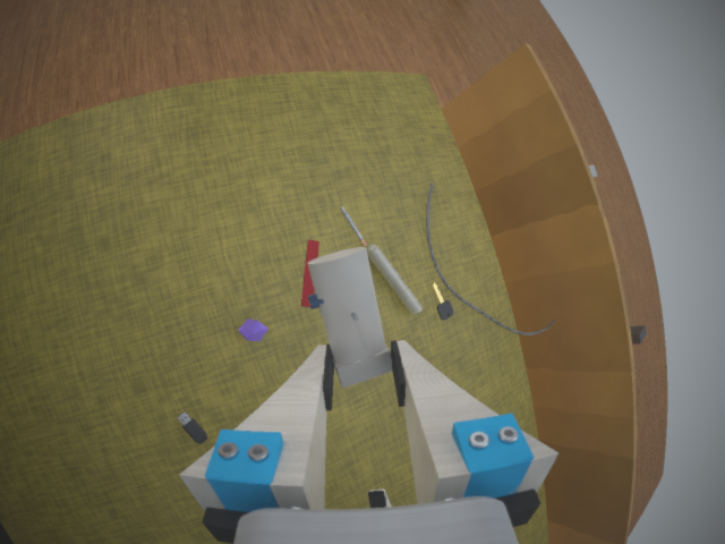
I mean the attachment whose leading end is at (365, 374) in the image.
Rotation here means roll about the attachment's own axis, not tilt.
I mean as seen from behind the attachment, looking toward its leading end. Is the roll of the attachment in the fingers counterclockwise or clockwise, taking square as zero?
counterclockwise
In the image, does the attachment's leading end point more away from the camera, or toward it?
away
